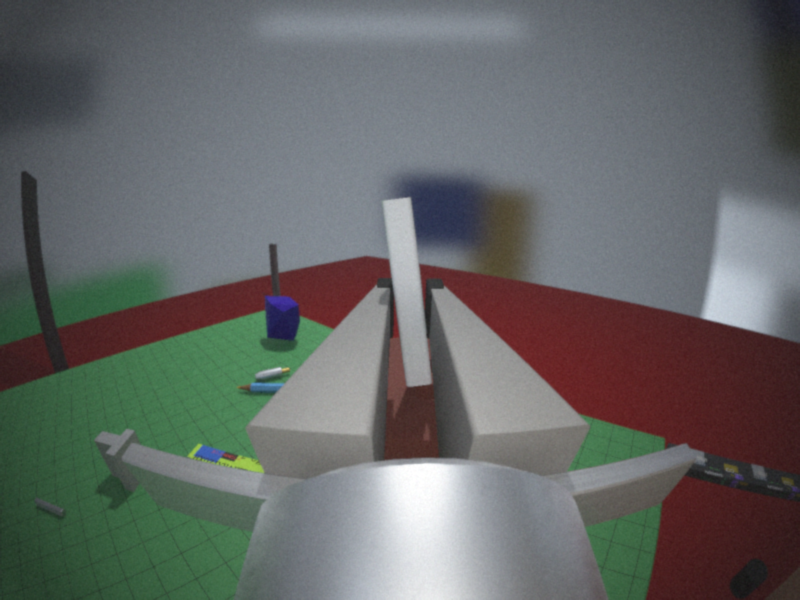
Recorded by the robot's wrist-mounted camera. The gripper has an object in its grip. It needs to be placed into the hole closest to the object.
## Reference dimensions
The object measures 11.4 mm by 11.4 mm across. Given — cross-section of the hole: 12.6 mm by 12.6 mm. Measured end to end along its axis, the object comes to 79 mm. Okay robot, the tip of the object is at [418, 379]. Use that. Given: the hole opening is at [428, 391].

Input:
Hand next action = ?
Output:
Tilt the object's tail end 8° right and 3° closer to the camera, pivoting on its bottom. Shift the object 5 mm right and 1 mm closer to the camera. Then push it straight in.
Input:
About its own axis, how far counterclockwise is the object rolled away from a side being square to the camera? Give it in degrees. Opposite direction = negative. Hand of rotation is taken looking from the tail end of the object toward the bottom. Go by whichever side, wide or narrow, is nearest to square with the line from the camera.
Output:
-1
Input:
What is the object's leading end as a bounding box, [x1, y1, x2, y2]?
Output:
[406, 372, 432, 387]
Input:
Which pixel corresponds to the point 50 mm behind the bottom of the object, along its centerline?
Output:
[405, 269]
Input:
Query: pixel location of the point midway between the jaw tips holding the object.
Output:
[409, 299]
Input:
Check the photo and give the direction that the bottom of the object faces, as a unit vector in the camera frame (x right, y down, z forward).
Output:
[0.13, 0.97, 0.23]
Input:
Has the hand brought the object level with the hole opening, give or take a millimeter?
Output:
No
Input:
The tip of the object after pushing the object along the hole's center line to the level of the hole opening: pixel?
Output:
[418, 389]
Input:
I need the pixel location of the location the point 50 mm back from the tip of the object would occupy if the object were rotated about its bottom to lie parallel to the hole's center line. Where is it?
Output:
[422, 270]
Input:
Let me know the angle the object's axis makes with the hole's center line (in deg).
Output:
9°
